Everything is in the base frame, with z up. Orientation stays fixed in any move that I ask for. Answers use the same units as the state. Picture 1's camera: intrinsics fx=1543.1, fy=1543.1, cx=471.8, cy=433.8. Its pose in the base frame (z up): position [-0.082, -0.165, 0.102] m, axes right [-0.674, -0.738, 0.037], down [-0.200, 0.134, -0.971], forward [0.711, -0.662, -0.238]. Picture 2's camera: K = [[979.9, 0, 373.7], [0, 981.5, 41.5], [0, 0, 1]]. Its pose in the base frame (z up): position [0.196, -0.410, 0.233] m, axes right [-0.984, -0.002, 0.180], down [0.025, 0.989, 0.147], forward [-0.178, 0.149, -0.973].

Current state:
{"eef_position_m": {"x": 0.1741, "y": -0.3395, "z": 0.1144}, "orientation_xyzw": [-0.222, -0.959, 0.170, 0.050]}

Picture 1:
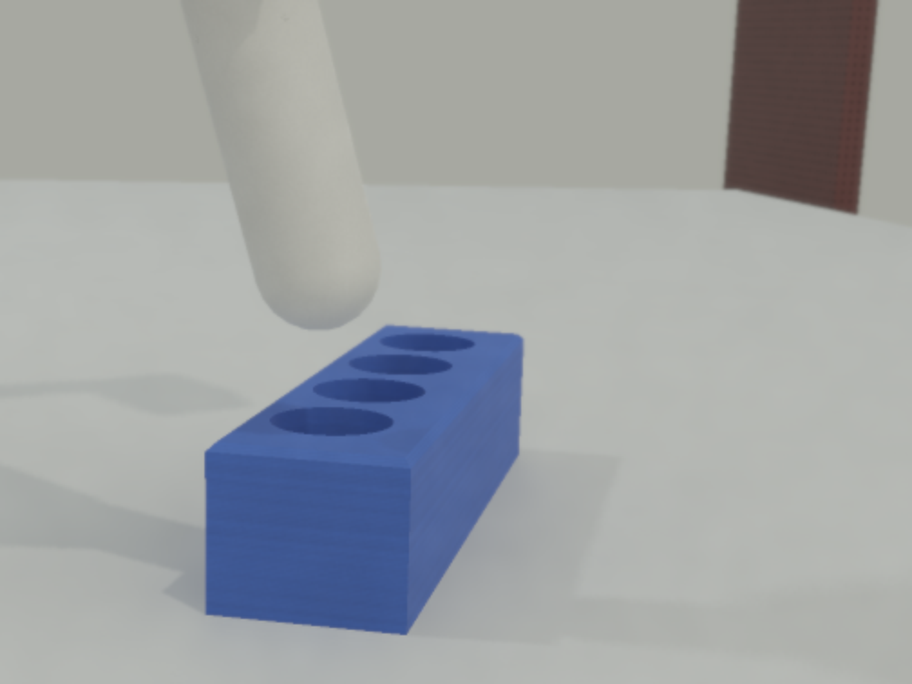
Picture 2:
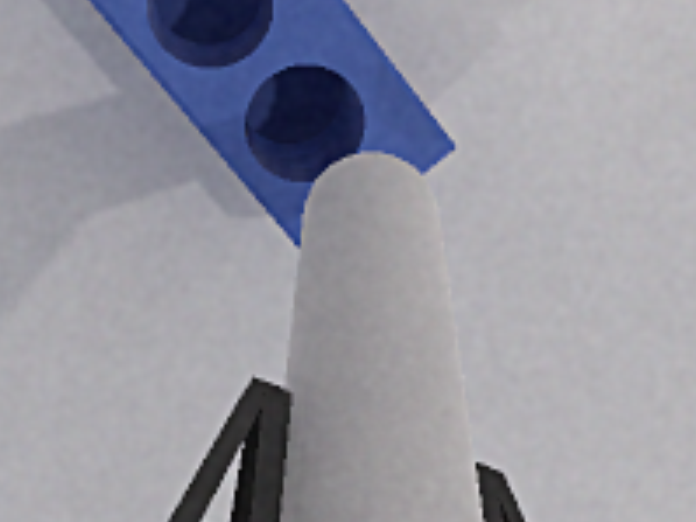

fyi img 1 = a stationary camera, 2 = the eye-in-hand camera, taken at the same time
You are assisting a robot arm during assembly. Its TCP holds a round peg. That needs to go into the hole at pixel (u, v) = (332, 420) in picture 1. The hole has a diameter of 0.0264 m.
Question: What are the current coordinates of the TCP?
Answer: {"x": 0.1741, "y": -0.3395, "z": 0.1144}
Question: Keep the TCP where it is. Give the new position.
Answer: {"x": 0.1741, "y": -0.3395, "z": 0.1144}
